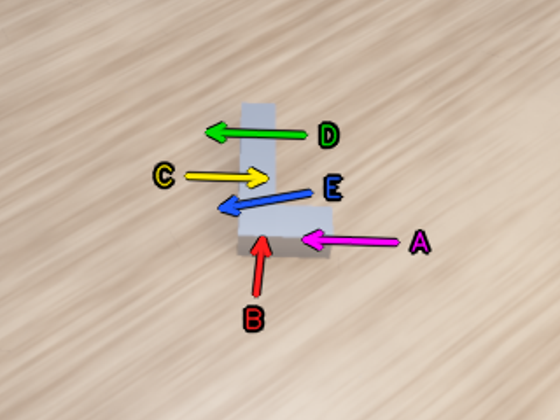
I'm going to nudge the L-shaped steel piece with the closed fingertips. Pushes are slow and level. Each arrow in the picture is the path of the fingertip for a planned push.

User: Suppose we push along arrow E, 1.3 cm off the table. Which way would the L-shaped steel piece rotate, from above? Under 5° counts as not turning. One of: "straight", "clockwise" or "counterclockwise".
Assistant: clockwise
